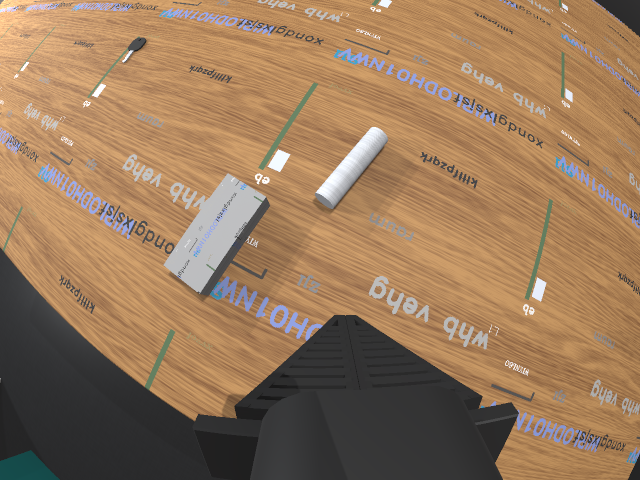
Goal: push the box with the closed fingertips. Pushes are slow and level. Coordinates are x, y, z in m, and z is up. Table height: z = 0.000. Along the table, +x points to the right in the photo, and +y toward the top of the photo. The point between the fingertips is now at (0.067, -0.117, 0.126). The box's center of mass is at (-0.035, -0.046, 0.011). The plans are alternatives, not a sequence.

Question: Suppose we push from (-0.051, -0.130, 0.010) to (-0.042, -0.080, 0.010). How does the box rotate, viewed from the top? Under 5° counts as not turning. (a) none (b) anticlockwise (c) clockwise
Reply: a

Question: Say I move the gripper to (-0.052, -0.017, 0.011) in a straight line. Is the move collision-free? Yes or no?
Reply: No

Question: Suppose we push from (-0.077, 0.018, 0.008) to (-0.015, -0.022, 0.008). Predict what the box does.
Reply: It slides, and turns clockwise by about 40° (seen from above).

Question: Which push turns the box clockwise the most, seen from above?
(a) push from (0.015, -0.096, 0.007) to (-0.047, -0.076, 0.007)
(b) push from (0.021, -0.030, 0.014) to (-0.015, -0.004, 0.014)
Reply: (a)

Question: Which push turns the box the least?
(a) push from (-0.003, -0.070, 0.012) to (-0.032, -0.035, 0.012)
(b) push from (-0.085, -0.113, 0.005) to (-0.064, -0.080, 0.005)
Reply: (b)

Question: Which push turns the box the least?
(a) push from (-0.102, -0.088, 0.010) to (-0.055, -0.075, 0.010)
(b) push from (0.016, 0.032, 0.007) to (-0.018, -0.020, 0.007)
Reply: (b)
